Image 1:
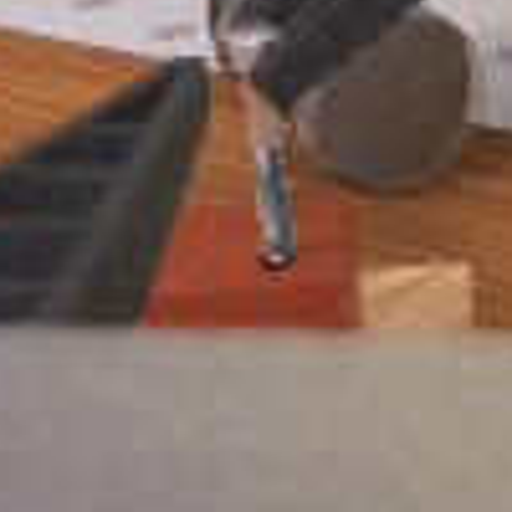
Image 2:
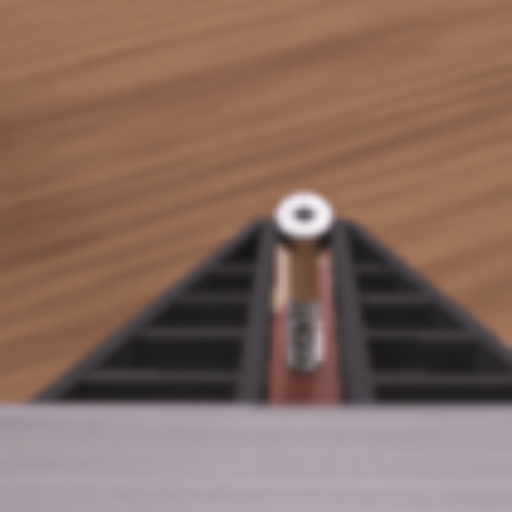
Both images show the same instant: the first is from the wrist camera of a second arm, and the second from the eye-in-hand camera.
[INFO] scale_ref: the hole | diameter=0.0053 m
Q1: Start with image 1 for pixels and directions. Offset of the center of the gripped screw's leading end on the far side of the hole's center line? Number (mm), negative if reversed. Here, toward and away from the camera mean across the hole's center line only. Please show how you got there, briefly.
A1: Image 1: tip at (280, 252), hole at (276, 260)
Image 2: tip at (303, 361), hole at (302, 360)
Let g be the gap along the axis, d the offset away from image 1's camera, and s the offset to the right in image 1
s ≈ 0.8 mm
In image 1 it looks 1.1 mm out along the axis: 0.9 g + 0.43 d = 1.1
In image 2 it looks 0.1 mm across the axis (right is positive): 0.93 d - 0.37 s = 0.1
Solving: g = 1.0 mm, d = 0.4 mm
Final answer: +0.4

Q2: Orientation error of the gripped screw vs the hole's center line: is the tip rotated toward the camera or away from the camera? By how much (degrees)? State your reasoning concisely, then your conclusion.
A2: If it were straight, the gripped screw would be seen about 65° from end-on
It's seen about 64° from end-on
Its top leans 65 - 64 = 1° toward the camera, so its tip points away from the camera
Final answer: Away, 1 degree

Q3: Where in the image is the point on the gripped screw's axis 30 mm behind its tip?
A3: (256, 65)

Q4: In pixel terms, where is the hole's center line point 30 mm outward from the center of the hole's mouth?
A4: (251, 73)

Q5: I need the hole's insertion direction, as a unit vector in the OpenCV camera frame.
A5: [0.10, 0.95, 0.30]

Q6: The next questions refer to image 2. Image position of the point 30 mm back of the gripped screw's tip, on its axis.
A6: (304, 238)

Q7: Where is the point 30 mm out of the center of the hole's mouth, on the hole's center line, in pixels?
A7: (304, 238)

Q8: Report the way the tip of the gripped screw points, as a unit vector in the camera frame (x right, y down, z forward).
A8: [0.00, 0.71, 0.71]

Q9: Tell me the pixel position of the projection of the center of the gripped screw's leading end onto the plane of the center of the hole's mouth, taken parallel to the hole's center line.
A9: (303, 364)

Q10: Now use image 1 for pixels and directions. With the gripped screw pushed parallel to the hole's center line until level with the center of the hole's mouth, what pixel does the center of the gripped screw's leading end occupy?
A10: (281, 258)
